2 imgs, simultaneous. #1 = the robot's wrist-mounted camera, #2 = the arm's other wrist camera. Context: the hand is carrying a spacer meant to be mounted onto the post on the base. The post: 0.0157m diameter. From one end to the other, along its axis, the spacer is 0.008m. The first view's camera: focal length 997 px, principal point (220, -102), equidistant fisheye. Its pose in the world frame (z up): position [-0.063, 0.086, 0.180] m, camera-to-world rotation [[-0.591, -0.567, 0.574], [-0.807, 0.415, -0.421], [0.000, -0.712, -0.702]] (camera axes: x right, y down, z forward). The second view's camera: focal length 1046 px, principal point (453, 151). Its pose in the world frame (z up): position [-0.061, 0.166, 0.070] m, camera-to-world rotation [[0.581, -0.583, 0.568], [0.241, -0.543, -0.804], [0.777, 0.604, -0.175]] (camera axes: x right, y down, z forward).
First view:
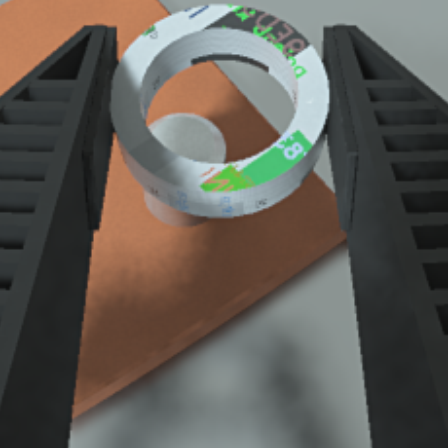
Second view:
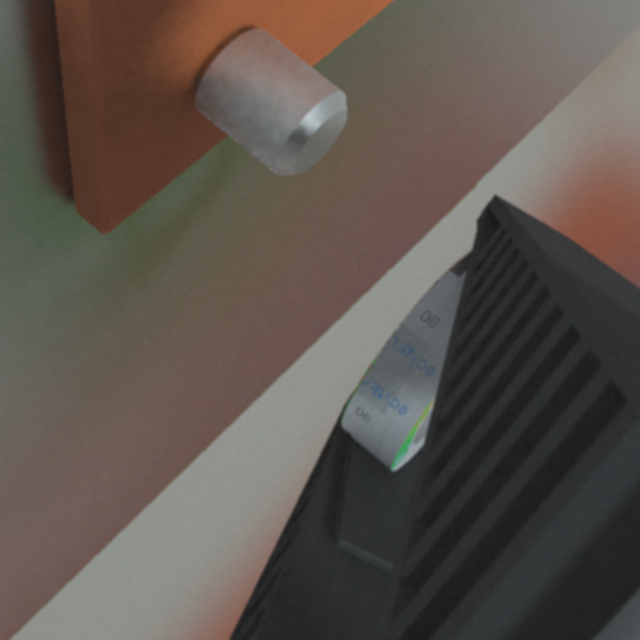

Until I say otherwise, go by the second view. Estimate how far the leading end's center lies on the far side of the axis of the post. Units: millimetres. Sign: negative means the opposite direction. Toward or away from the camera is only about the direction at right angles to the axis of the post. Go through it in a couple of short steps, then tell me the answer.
The second view: leading end at (416, 335), post at (321, 142)
The first view: leading end at (221, 123), post at (181, 143)
Let g be the gap along the axis, d the offset away from the second view's camera, and s the offset downward in the second view
s ≈ 12.6 mm
In the second view it looks 25.8 mm out along the axis: 0.96 g + 0.28 d - 0.01 s = 25.8
In the first view it looks 2.6 mm out along the axis: 0.52 g + 0.74 d - 0.42 s = 2.6
Solving: g = 30.1 mm, d = -10.5 mm
Answer: -10.5
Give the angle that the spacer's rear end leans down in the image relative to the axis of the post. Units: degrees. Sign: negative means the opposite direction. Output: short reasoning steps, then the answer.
Leading end at (416, 335)
10 mm back along its center line: (475, 383)
If it were straight, that would be at (475, 384)
The difference has a component of 1.2 px up in the image
At about 7.76 px/mm, that's 1.2 / 7.76 = 0.2 mm
Its rear end leans asin(0.2 / 10) = 1° that way, so its leading end points down in the image
Answer: -1
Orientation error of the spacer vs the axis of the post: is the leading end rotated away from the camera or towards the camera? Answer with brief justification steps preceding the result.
If it were straight, the spacer would be seen about 85° from end-on
It's seen about 81° from end-on
Its rear end leans 85 - 81 = 4° towards the camera, so its leading end points away from the camera
Answer: away
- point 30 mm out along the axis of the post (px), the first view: (175, 42)
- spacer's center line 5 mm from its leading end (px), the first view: (220, 105)
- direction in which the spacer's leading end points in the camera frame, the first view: [0.04, 0.67, 0.74]
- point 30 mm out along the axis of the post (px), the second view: (479, 268)
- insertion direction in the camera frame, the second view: [-0.78, -0.60, 0.17]
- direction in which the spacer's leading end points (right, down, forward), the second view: [-0.78, -0.58, 0.24]
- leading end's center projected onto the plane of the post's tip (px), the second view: (248, 197)
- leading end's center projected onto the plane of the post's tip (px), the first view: (221, 216)
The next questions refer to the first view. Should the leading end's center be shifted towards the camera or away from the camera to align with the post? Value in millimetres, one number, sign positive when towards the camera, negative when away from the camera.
-14.9
